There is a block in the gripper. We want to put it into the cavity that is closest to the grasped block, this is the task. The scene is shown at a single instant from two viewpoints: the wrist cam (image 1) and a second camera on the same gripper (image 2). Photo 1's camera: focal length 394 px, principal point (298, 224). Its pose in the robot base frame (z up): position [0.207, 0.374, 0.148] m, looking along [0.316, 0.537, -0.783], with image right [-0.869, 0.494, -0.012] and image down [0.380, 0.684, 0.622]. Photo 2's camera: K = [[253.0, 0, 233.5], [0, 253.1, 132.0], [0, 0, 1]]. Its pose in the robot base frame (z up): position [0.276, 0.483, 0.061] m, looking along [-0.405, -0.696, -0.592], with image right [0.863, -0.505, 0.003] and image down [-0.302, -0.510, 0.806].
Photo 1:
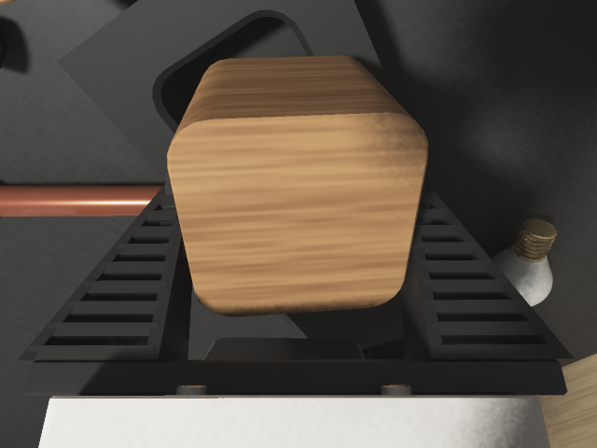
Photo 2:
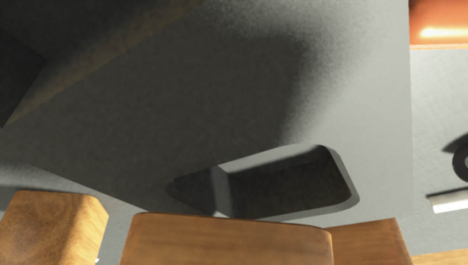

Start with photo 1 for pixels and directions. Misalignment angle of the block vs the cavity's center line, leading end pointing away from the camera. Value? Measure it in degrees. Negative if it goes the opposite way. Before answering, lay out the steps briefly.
If it were straight, the block would be seen about 27° from end-on
It's seen about 22° from end-on
Its rear end leans 27 - 22 = 5° nearer to the camera, so its leading end points further from the camera
So: 5
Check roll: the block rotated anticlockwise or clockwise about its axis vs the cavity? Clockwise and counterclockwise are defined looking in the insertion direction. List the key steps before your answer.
Across its leading end, its midline runs from (210, 142) to (363, 136)
Matched to the cavity, that would run from (224, 176) to (356, 100)
So it's rolled about 29° clockwise
So: clockwise
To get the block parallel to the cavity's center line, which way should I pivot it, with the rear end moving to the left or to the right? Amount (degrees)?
left, 4°
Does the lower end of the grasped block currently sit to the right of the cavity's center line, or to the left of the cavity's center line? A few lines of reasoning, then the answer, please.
Leading end at (287, 139), cavity at (254, 118)
Gap along the axis ≈ 12.0 mm
Pushed straight in, it lands at (288, 122)
Its miss has a component of 34.8 px to the right
Scale that way ≈ 3.18 px/mm
Offset = 34.8 / 3.18 = 10.9 mm
So: right
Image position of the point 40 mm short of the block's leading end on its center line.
(298, 212)
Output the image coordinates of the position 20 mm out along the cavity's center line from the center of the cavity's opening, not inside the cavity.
(247, 148)
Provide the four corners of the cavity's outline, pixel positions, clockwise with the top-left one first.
(146, 90), (279, 4), (353, 144), (236, 201)
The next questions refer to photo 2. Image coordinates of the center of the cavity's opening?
(266, 197)
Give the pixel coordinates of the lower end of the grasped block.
(231, 237)
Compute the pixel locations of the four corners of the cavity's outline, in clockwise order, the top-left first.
(158, 187), (321, 139), (357, 206), (238, 227)
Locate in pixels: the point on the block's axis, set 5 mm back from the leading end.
(230, 256)
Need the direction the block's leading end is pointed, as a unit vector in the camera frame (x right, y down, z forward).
[0.09, -0.85, 0.53]
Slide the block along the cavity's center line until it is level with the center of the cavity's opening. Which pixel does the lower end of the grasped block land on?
(231, 196)
